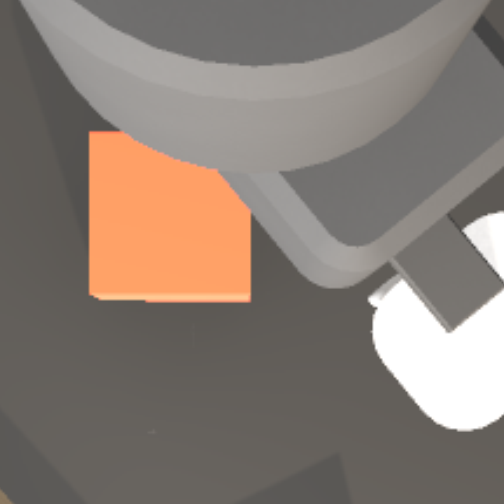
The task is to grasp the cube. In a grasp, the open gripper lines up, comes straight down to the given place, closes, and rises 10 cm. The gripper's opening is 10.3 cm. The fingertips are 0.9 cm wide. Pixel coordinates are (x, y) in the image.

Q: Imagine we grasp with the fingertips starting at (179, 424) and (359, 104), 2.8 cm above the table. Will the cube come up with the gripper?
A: No.
